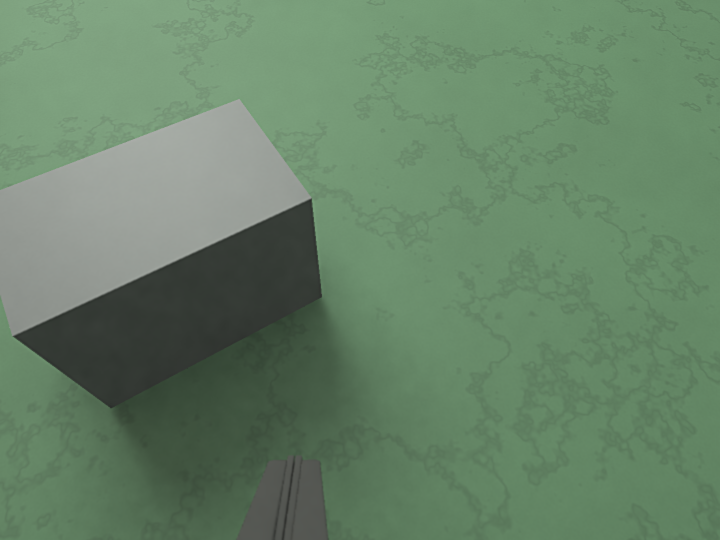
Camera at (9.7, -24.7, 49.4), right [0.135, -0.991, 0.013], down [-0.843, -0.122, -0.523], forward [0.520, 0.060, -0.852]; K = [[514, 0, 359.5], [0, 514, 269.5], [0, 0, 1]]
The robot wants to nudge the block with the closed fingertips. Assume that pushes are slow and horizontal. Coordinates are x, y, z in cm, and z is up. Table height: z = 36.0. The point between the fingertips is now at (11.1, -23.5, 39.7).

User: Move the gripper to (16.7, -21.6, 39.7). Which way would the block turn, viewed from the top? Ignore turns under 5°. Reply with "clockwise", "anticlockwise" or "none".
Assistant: anticlockwise

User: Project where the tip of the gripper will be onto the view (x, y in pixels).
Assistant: (263, 217)
